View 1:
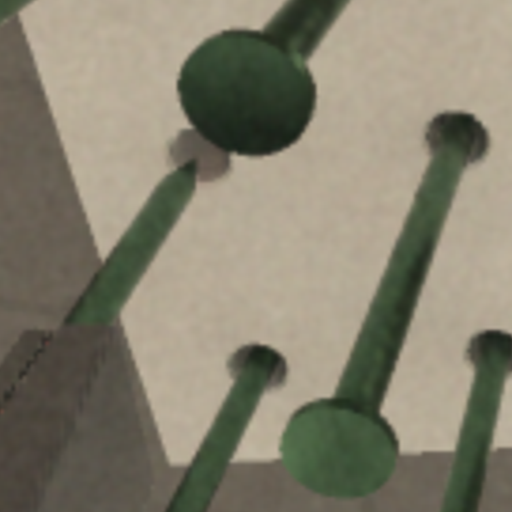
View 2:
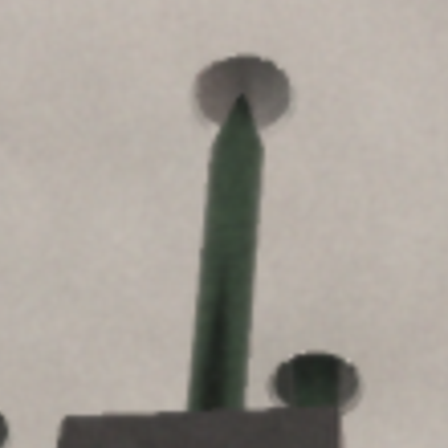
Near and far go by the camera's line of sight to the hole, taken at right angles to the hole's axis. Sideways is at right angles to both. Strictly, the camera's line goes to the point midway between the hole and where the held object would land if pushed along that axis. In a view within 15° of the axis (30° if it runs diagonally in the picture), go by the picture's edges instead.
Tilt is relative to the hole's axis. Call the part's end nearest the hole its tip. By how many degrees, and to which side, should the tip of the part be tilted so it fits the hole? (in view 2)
2° to the left
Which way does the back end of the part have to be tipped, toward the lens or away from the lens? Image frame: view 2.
Toward the lens
